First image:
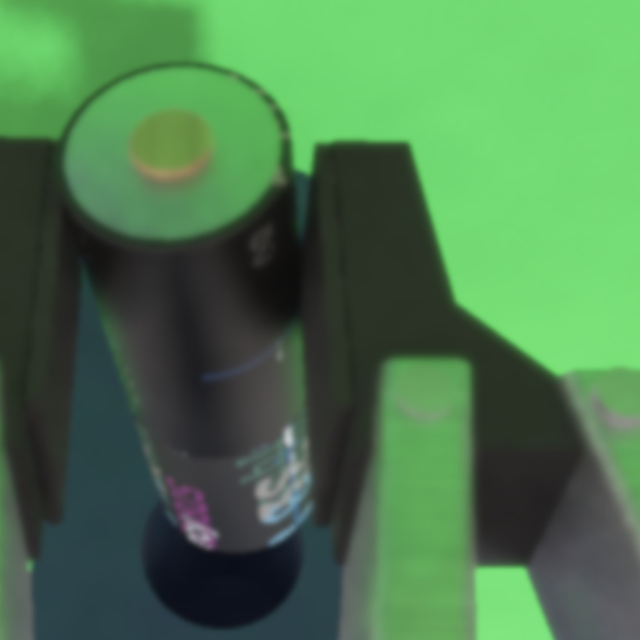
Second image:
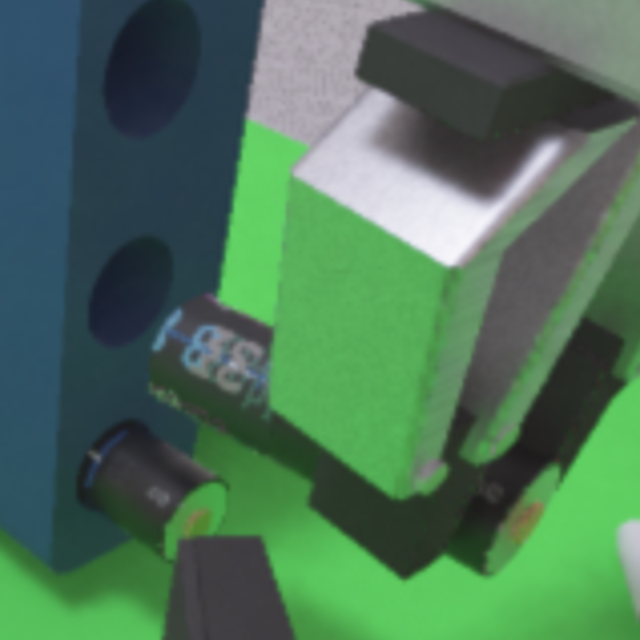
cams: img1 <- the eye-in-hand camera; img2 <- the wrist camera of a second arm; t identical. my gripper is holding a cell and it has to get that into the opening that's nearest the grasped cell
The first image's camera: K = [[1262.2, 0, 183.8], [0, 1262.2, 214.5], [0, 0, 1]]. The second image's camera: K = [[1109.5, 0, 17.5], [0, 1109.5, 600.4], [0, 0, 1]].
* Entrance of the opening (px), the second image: [131, 293]
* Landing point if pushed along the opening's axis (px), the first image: [239, 525]
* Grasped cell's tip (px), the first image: [238, 475]
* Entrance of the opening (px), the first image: [222, 547]
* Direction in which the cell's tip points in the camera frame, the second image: [-0.69, -0.51, 0.52]
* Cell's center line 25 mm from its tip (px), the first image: [220, 388]
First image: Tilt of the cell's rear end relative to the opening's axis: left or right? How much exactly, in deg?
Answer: 4° left
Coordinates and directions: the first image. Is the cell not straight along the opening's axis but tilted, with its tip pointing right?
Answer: Yes
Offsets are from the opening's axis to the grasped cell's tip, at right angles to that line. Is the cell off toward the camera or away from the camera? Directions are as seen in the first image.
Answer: away from the camera
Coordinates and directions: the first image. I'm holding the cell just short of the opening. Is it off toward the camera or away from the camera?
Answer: It's off away from the camera.
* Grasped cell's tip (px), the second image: [183, 348]
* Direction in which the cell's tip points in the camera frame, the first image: [0.12, 0.57, 0.81]
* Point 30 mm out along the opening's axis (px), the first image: [217, 459]
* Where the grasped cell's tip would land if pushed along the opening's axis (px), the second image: [121, 312]
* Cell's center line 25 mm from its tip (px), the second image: [290, 402]
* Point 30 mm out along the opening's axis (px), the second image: [244, 356]
